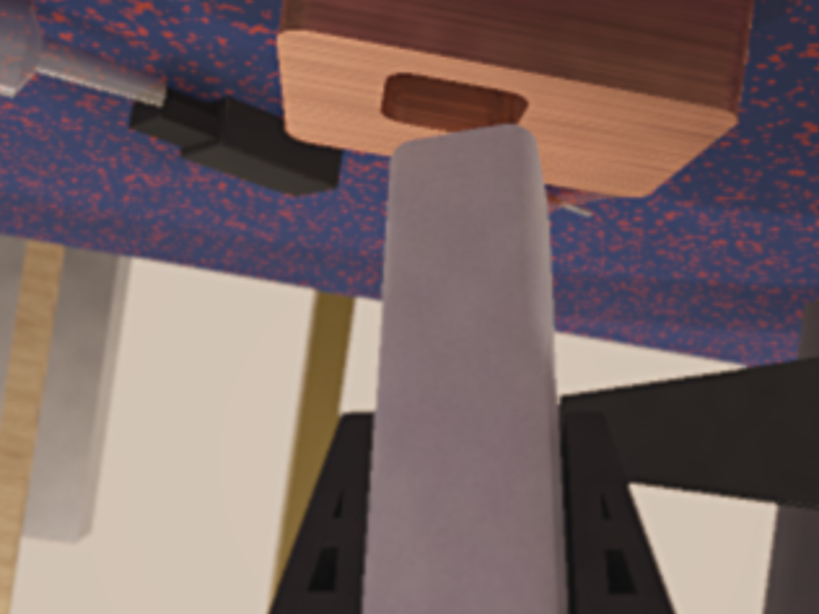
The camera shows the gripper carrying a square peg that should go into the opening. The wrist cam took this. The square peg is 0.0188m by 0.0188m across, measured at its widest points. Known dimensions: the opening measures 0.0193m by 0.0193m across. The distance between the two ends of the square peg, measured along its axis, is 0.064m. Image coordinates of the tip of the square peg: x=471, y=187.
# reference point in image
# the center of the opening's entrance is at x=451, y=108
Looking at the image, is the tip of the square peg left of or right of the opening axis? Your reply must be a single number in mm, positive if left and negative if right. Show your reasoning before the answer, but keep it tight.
Tip at x=471, y=187, opening at x=451, y=108
Gap along the axis ≈ 12.1 mm
Pushed straight in, it lands at x=484, y=96
Its miss has a component of 31.1 px right
Scale that way ≈ 7.43 px/mm
Offset = 31.1 / 7.43 = 4.2 mm
Final answer: -4.2
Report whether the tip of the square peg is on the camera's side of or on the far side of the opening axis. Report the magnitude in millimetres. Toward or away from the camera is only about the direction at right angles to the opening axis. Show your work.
Tip at x=471, y=187, opening at x=451, y=108
Gap along the axis ≈ 12.1 mm
Pushed straight in, it lands at x=484, y=96
Its miss has a component of 16.2 px towards the camera
Scale that way ≈ 2.77 px/mm
Offset = 16.2 / 2.77 = 5.8 mm
Final answer: camera's side, 5.8 mm
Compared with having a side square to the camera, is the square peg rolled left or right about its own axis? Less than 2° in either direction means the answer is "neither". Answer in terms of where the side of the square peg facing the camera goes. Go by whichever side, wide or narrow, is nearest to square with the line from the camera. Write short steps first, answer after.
Across its tip, its midline runs from x=402, y=198 to x=542, y=176
Square to the camera, that would run from x=400, y=188 to x=543, y=186
So it's rolled about 11° left
Final answer: left
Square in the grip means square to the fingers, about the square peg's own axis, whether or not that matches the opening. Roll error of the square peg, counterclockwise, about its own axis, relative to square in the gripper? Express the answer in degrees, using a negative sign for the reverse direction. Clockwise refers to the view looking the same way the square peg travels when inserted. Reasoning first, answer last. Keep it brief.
Across its tip, its midline runs from x=402, y=198 to x=542, y=176
Square in the fingers, that would run from x=400, y=188 to x=543, y=186
So it's rolled about 11° counterclockwise
Final answer: +11
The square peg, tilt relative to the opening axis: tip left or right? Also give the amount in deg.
left, 5°
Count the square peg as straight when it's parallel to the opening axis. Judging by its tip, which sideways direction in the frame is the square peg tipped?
Left
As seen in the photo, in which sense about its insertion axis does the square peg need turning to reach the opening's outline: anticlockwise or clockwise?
clockwise
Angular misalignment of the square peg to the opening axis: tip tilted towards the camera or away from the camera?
away
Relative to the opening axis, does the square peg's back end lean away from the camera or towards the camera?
towards
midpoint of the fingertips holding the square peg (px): x=471, y=435
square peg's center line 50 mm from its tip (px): x=470, y=527
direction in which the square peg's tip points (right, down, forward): [0.03, -0.86, 0.51]
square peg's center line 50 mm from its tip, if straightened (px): x=416, y=563
